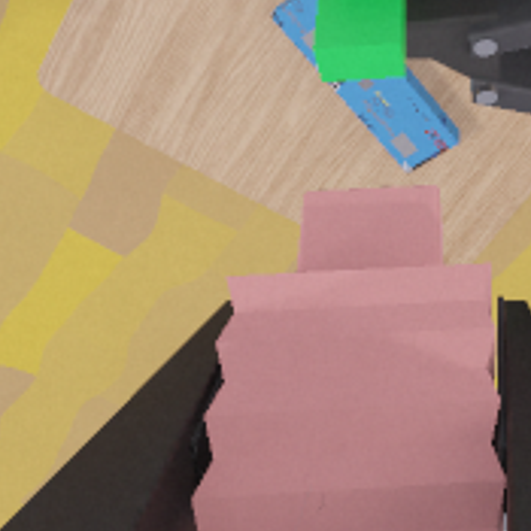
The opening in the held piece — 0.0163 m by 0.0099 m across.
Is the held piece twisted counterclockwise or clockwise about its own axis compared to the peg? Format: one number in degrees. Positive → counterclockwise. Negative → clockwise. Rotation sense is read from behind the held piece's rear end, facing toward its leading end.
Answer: -2

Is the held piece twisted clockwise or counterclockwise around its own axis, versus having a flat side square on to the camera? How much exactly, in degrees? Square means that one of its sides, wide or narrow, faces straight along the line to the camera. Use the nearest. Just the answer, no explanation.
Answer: counterclockwise, 7°

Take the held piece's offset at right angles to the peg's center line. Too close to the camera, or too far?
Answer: Too far.
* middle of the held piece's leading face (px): [376, 212]
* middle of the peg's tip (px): [360, 63]
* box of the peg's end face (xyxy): [312, 43, 404, 82]
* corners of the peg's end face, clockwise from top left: [312, 48], [399, 43], [404, 76], [321, 82]
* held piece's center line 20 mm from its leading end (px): [372, 327]
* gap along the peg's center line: 28 mm
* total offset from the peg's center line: 7 mm
